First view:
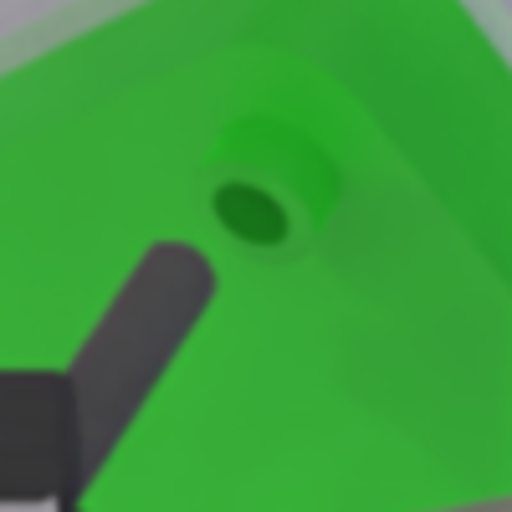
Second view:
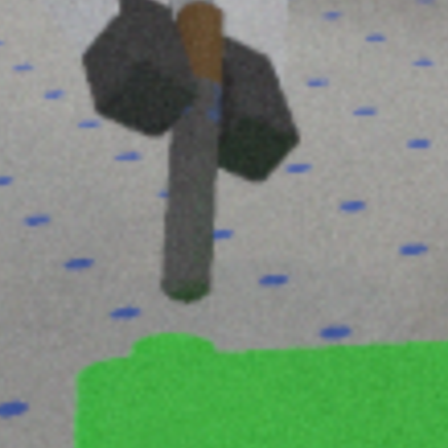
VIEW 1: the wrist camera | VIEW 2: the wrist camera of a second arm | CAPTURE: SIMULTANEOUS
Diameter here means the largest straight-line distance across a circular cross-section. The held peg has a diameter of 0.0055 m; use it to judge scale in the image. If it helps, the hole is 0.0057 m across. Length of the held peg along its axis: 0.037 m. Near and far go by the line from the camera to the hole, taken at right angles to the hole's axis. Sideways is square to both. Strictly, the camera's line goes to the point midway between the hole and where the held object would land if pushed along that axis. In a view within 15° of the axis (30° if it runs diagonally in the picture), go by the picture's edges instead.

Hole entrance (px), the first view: (250, 215)
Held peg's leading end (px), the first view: (188, 261)
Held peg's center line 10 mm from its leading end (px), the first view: (116, 368)
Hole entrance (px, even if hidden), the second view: (173, 349)
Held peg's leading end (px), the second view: (185, 296)
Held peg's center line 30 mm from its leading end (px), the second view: (198, 57)
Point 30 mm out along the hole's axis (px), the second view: (175, 108)
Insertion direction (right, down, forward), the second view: [0.05, 0.92, -0.39]
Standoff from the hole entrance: 5.6 mm
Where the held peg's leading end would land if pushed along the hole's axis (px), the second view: (185, 343)
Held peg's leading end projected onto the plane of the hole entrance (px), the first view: (222, 205)
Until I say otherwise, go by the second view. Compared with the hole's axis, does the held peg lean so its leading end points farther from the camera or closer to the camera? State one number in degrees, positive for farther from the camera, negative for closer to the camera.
1
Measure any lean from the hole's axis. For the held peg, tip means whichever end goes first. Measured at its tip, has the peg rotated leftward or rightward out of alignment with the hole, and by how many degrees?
Leftward, 3°
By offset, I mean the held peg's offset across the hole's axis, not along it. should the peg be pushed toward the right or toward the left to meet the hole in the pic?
toward the left
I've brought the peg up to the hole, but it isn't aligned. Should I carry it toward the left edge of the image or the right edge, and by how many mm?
The left edge, 1.2 mm
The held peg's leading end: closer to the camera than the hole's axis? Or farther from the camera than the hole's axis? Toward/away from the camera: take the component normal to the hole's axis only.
Closer
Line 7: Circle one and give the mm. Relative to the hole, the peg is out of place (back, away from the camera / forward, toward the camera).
Forward, toward the camera, 1.7 mm
